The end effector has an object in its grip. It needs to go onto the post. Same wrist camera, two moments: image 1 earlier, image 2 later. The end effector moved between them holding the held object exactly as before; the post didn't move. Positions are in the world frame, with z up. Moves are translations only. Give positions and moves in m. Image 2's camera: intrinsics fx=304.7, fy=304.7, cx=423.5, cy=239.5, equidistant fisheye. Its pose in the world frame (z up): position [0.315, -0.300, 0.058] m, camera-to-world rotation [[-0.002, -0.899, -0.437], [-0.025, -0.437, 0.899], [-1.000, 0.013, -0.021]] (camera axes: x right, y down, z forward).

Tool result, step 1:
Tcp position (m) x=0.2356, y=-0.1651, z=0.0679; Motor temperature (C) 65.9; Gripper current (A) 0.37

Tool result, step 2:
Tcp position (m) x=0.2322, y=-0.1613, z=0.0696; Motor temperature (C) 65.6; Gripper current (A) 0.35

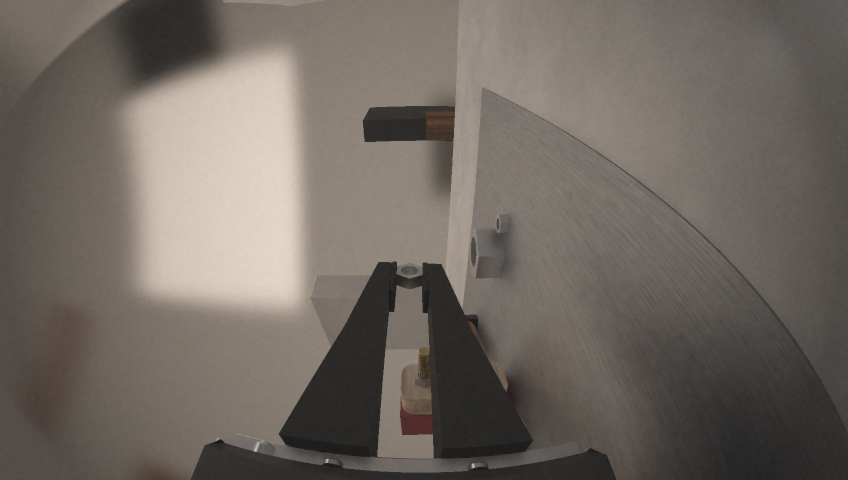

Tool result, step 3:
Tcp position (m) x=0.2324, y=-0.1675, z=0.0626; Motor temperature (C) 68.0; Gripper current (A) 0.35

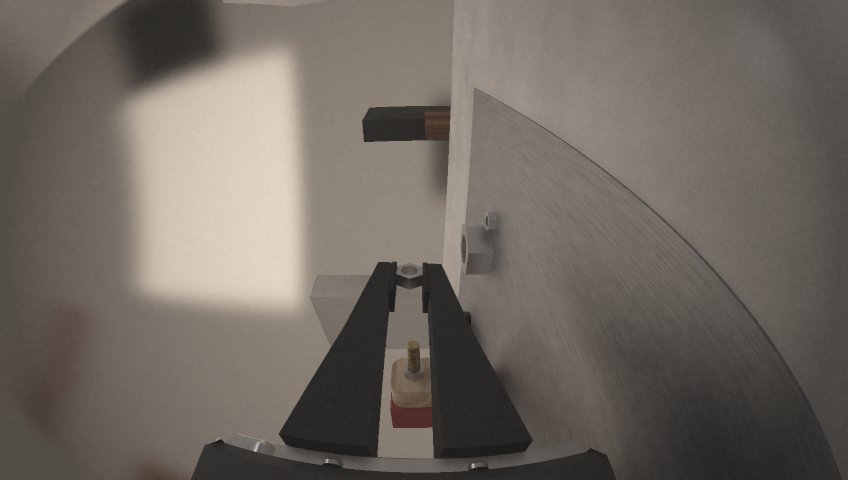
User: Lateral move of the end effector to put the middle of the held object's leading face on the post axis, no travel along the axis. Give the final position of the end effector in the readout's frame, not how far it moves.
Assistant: x=0.2320, y=-0.1584, z=0.0618
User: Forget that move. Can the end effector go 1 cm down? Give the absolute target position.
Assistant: x=0.2324, y=-0.1675, z=0.0526
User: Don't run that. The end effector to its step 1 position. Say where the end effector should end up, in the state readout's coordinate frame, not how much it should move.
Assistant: x=0.2356, y=-0.1651, z=0.0679
